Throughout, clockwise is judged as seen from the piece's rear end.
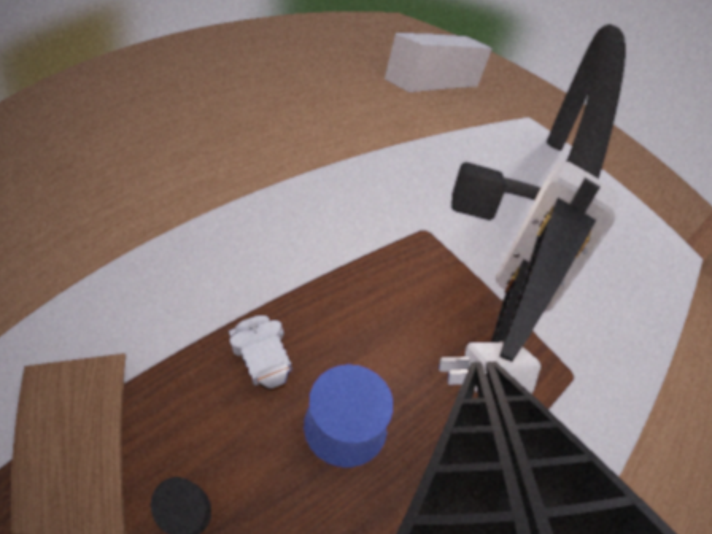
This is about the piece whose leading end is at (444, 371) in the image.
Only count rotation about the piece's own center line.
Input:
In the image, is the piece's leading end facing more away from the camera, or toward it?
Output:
Toward

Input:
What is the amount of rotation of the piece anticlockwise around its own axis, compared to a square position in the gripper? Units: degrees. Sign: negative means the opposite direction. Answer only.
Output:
-30

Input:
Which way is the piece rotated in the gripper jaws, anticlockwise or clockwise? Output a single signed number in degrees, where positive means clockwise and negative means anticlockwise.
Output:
30
